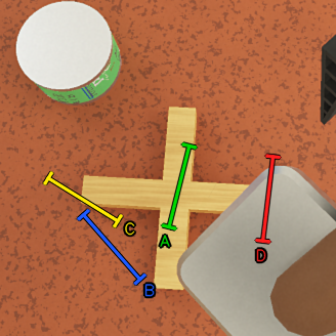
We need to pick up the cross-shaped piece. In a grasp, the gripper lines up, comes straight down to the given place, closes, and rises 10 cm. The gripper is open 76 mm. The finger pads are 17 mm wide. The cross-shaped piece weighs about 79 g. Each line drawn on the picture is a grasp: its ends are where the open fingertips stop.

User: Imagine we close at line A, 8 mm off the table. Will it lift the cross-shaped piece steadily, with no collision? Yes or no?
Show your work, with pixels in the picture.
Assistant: Open fingertips: [169, 227] and [189, 145]
Way in: a finger hits the cross-shaped piece at [179, 136].
Answer: No
